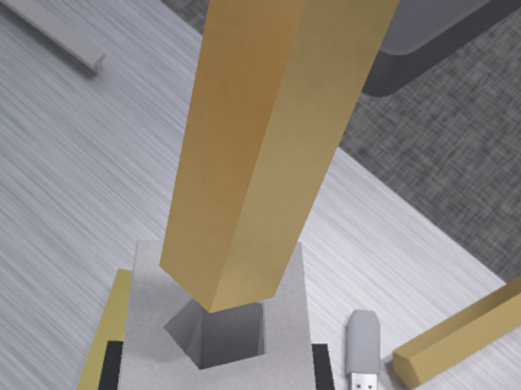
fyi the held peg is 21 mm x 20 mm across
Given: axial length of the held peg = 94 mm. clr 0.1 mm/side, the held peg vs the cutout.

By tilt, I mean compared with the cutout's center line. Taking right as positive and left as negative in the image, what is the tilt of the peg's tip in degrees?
-12°
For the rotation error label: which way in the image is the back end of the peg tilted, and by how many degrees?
Right, 12°
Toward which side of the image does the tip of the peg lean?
Left
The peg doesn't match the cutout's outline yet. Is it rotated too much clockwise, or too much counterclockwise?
It's rotated too much counterclockwise.
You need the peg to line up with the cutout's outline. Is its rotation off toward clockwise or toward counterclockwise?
It's off toward counterclockwise.
